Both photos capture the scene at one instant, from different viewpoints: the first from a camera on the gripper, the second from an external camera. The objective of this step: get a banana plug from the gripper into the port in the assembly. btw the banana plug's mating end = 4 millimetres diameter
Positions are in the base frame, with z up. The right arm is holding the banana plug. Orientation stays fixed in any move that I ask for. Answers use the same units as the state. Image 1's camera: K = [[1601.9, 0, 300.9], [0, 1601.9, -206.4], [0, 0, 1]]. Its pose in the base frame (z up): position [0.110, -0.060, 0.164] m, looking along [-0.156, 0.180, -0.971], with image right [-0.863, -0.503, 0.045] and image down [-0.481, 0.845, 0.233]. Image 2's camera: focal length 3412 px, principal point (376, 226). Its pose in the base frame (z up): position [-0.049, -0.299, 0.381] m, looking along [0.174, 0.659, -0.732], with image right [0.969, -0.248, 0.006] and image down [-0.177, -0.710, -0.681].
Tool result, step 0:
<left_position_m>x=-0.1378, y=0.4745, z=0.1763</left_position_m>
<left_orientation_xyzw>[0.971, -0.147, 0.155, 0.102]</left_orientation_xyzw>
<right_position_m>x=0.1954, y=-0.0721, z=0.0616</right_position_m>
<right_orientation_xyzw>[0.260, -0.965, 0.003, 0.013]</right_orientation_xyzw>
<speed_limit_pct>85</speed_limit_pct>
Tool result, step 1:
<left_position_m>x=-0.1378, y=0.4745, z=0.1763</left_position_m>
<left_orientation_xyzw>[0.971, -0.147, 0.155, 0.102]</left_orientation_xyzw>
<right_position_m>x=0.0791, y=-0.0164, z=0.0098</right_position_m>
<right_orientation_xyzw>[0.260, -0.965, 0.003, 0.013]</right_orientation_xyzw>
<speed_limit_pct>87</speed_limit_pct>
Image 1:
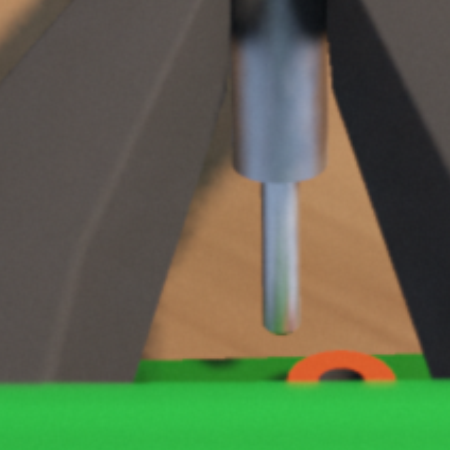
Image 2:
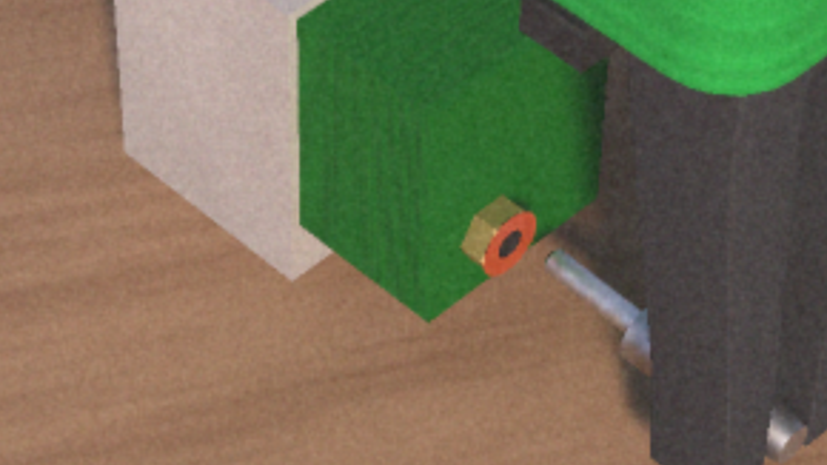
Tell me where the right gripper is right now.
x=0.0791, y=-0.0164, z=0.0098
